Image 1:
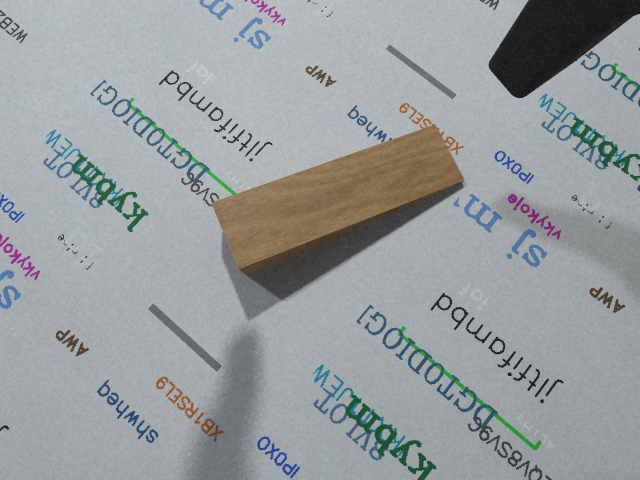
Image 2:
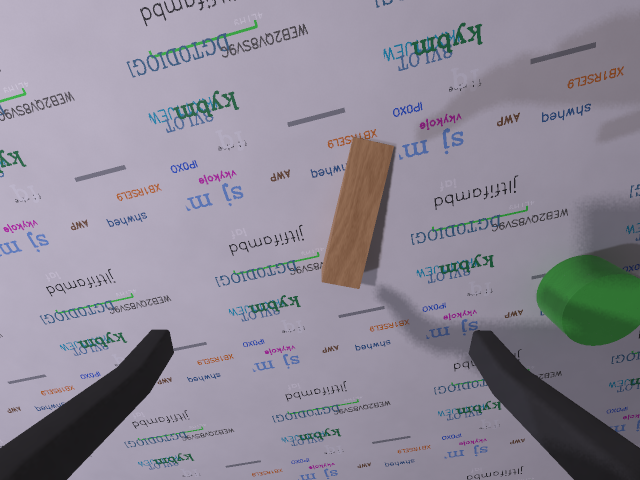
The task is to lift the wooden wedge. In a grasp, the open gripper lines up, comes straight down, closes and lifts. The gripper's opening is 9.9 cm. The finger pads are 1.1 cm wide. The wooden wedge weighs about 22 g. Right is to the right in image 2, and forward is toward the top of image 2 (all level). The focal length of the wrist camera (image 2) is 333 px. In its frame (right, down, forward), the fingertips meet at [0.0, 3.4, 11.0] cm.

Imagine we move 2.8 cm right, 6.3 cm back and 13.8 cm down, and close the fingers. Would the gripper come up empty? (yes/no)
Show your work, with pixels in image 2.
Open fingertips: [293, 290] and [419, 290]
Their height above the table: 0.6 cm
Way in: clear.
Between the pads: nothing. They close 0.5 cm to the side of it.
Answer: yes
